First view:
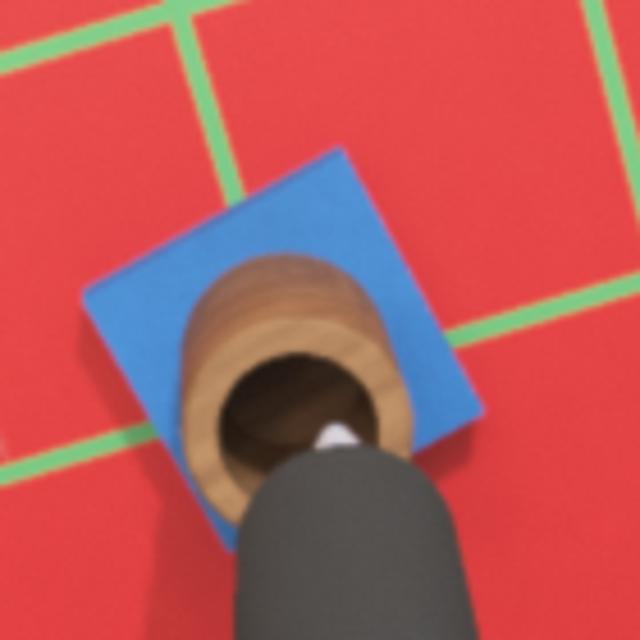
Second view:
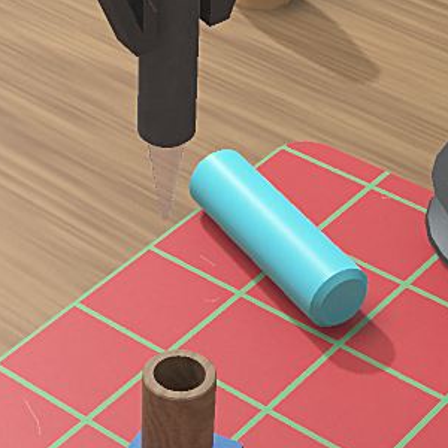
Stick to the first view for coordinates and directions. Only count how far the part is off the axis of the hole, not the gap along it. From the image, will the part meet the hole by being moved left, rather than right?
Yes
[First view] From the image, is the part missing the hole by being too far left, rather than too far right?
No
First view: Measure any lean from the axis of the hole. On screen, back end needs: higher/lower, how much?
Higher, 2°
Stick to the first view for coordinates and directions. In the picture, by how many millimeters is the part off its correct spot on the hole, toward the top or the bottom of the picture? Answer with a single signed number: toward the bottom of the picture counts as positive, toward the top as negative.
-8.3 mm
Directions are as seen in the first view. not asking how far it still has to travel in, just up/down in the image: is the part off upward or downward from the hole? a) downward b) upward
b
